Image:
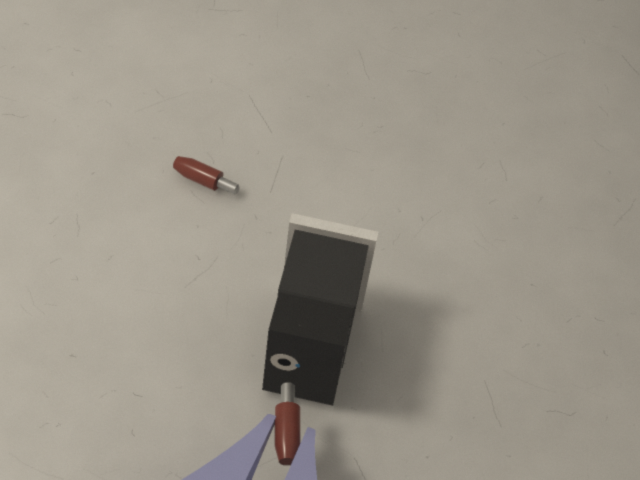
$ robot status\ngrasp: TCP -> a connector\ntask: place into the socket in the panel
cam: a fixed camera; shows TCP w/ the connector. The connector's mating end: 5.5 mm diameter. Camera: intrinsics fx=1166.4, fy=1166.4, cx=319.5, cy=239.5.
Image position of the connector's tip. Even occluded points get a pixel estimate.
(287, 384)
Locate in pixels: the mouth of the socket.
(284, 362)
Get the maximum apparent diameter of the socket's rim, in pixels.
14
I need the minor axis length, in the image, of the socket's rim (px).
7
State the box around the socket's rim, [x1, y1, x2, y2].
[277, 358, 291, 366]
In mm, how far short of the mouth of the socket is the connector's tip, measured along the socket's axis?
10.1 mm
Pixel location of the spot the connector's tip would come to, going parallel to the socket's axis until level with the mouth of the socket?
(293, 364)
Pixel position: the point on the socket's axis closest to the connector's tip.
(279, 382)
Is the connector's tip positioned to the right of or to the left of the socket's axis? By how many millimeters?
3.7 mm right
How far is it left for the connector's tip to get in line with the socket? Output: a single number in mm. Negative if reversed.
3.7
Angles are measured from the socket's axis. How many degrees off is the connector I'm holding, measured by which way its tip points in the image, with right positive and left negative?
-12°
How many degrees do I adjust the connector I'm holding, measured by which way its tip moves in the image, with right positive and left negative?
12°
